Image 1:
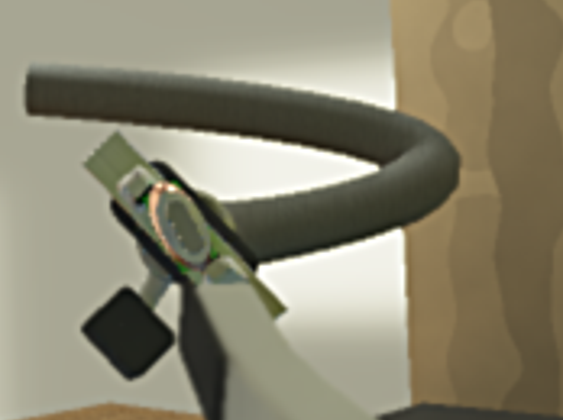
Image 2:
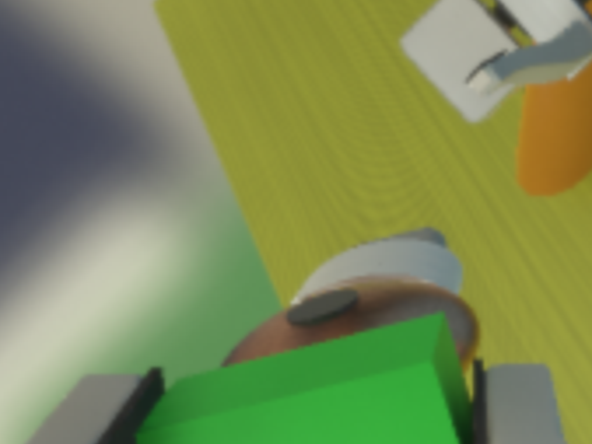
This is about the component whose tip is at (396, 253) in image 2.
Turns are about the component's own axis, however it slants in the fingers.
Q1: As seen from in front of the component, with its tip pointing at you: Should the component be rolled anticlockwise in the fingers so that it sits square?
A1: yes

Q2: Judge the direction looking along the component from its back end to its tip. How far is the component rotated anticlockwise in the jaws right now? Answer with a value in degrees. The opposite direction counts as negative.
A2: +15.0

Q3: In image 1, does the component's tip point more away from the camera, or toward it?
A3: toward
